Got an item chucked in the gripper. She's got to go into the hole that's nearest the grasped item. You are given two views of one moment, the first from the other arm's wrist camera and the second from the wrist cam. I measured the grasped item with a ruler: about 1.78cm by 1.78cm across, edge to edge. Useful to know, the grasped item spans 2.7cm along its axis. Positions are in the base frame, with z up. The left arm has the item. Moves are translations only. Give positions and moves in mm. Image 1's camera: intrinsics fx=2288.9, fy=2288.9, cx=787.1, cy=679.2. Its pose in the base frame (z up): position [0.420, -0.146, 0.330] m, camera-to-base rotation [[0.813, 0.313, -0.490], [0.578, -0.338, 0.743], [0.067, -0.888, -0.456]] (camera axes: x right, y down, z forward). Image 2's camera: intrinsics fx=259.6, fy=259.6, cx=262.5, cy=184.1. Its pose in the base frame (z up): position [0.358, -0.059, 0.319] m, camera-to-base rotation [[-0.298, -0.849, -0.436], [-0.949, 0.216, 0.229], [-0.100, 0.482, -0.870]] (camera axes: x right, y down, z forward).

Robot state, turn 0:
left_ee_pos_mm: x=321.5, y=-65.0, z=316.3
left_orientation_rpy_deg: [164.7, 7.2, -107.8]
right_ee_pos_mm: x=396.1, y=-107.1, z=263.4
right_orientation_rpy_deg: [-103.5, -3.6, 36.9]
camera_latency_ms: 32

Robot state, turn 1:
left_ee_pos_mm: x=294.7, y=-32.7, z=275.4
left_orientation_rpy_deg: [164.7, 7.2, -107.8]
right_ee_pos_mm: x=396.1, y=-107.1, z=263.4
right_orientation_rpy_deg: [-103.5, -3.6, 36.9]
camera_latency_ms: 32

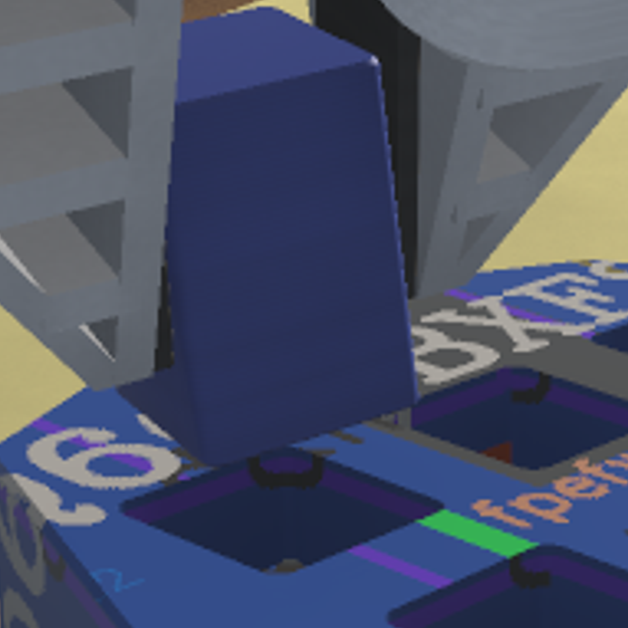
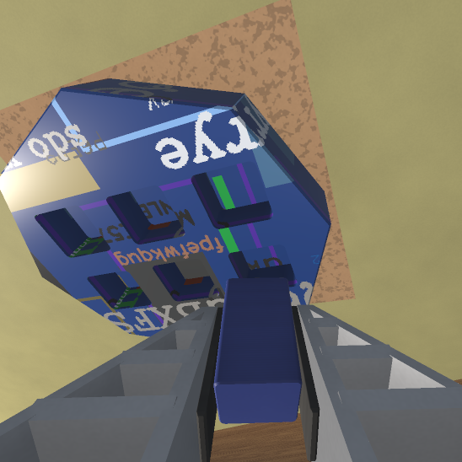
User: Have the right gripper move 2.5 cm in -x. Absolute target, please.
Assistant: x=371.1, y=-107.1, z=263.4

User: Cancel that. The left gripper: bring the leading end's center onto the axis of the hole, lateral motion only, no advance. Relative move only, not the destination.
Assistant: x=3.8, y=-2.3, z=0.0

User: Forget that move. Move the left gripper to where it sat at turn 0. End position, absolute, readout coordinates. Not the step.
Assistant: x=321.5, y=-65.0, z=316.3

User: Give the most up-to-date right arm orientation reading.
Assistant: [-103.5, -3.6, 36.9]
